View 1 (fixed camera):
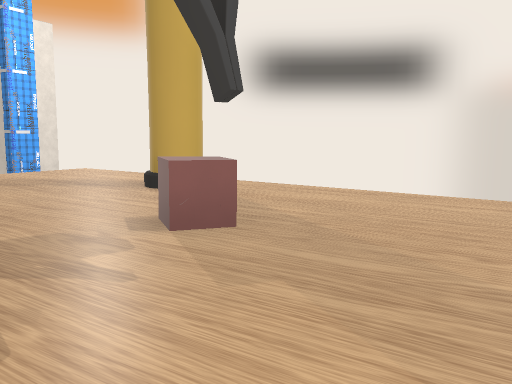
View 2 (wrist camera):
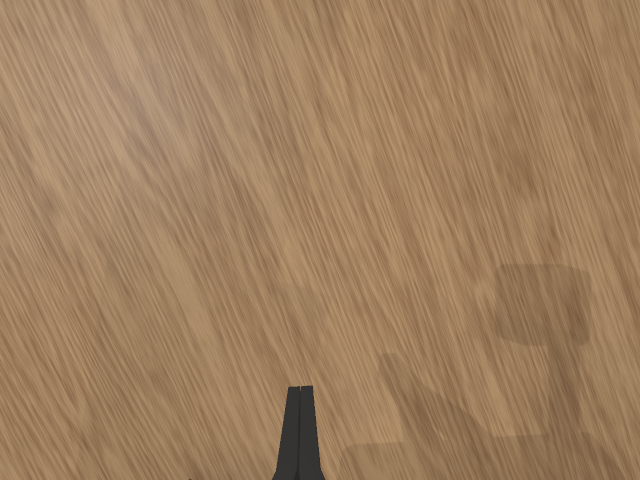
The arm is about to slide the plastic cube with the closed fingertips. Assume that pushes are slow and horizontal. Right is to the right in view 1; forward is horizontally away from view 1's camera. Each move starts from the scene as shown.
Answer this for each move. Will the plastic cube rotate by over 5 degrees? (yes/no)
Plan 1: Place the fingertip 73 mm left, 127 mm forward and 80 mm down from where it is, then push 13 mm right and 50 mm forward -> yes
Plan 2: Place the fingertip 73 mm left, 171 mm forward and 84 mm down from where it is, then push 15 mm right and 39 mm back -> yes
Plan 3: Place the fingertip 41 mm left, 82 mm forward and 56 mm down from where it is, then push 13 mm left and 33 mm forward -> yes
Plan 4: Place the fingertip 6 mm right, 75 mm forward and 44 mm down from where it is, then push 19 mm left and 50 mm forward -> yes
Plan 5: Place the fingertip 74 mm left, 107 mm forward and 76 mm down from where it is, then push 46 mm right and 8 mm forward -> yes
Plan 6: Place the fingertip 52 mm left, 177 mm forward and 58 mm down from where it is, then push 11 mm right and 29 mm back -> no
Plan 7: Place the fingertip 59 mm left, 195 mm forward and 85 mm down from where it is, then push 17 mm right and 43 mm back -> no
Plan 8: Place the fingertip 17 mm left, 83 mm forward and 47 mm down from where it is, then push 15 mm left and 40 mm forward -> no
